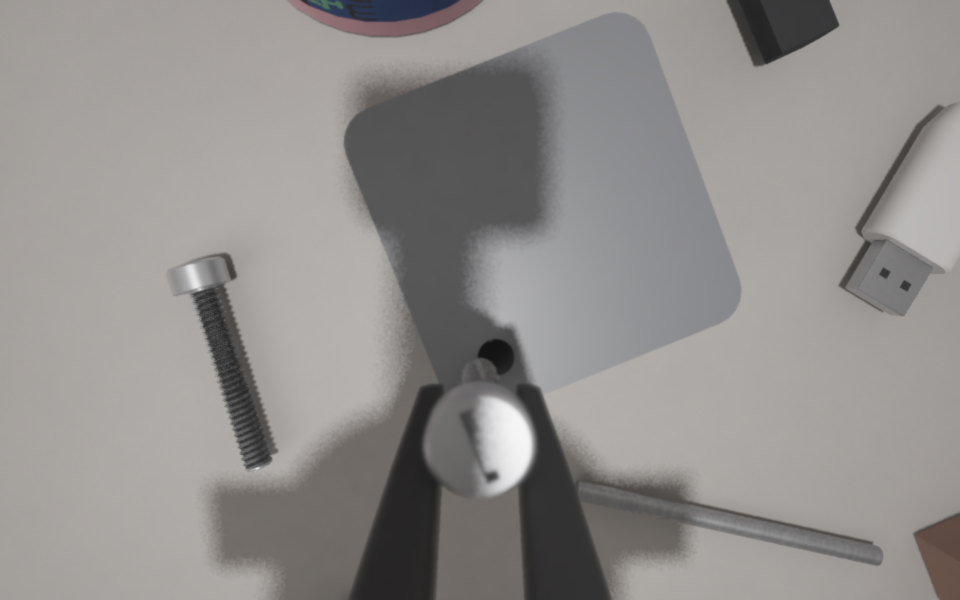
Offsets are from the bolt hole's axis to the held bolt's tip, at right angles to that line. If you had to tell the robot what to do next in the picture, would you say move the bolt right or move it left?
I'd say move it right.
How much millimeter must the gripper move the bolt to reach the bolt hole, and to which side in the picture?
3 mm to the right
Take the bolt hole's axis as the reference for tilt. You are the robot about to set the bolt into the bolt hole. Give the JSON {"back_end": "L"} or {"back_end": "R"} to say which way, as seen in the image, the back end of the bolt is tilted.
{"back_end": "L"}
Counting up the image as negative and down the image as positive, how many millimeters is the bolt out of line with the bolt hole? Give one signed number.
+3 mm
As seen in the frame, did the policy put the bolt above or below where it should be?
Below
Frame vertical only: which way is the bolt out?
Toward the bottom
